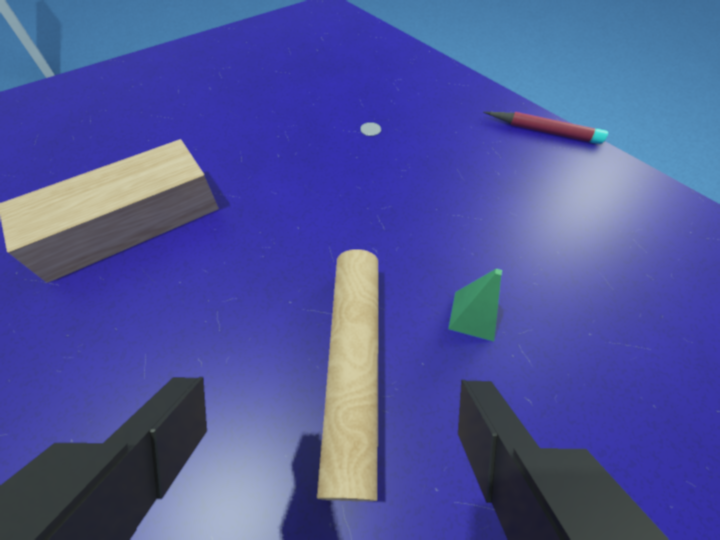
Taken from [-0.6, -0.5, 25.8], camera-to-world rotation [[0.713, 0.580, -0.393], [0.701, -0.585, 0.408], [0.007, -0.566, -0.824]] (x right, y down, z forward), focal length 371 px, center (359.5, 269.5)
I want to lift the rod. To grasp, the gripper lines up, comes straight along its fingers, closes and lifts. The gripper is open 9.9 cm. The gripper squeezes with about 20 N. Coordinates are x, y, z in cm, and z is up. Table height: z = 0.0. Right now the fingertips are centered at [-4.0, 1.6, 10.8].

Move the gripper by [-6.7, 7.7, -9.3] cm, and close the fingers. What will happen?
It's held firmly, and lifts cleanly.
